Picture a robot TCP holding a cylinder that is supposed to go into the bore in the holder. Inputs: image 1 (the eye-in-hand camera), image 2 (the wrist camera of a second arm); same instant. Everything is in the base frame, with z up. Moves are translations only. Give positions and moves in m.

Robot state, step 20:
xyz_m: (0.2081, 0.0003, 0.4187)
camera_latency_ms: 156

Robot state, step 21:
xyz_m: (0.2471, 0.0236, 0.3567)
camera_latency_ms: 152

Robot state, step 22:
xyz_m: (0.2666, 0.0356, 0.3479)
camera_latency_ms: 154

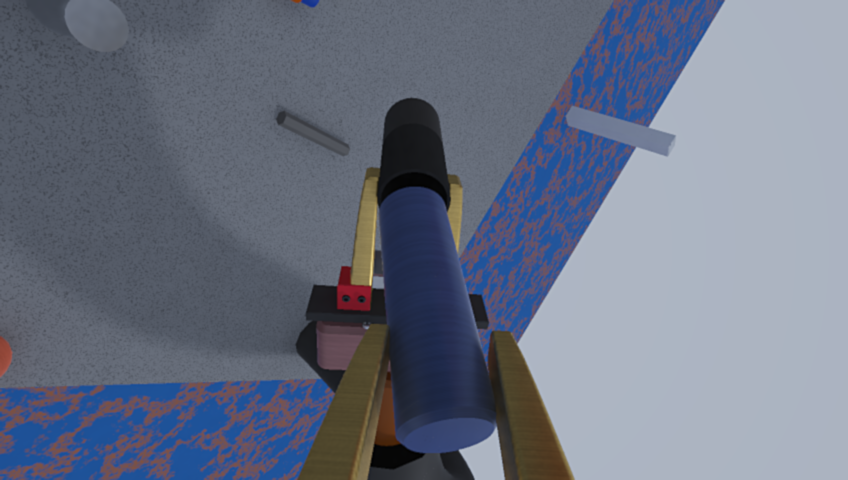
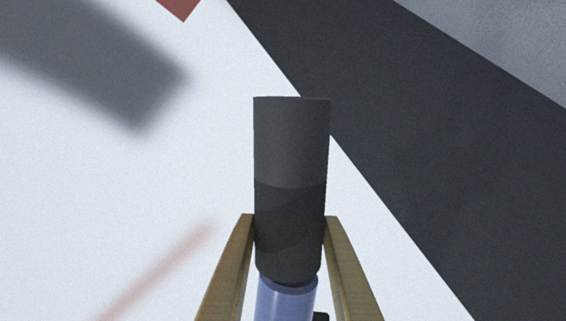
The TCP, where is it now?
(0.2666, 0.0356, 0.3479)
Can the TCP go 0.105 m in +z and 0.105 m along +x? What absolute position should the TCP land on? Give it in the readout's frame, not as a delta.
(0.3716, 0.0356, 0.4529)
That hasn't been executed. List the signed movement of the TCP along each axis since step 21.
(0.0195, 0.0120, -0.0088)
